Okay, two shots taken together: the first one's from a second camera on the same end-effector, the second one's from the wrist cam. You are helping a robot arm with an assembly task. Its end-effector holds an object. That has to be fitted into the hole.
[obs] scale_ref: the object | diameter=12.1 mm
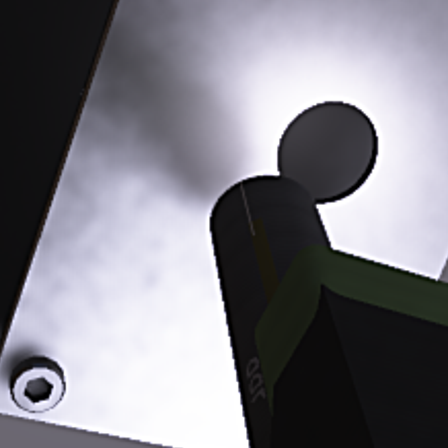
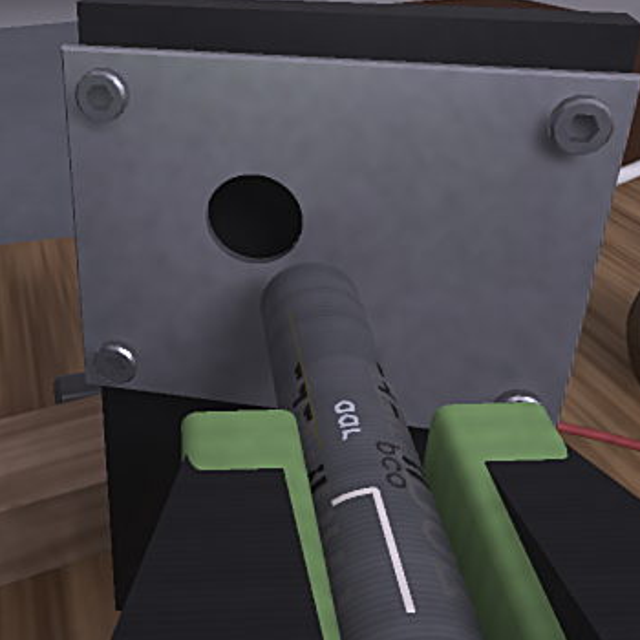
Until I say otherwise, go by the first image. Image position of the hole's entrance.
(327, 153)

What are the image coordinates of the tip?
(263, 221)

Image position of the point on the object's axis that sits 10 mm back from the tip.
(279, 278)

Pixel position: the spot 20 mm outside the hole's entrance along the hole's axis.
(405, 215)

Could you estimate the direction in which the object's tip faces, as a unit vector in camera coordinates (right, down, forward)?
[-0.04, -0.49, 0.87]

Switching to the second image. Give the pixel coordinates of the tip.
(308, 302)

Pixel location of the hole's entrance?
(253, 220)

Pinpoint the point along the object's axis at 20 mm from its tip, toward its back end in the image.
(338, 413)

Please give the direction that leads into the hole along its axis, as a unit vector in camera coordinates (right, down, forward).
[0.21, -0.43, 0.88]

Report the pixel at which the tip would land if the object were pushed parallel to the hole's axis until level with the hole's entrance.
(313, 277)

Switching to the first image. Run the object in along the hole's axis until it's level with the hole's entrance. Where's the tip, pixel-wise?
(246, 200)

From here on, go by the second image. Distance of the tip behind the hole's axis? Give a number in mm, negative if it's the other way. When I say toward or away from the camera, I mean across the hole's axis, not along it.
+6

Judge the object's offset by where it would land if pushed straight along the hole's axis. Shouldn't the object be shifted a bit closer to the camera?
Yes

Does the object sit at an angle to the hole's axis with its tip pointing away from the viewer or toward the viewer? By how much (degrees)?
1° toward

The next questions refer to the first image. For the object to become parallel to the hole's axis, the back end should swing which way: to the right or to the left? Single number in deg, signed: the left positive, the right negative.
-8

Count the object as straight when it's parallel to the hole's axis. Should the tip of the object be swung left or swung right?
It should be swung left.
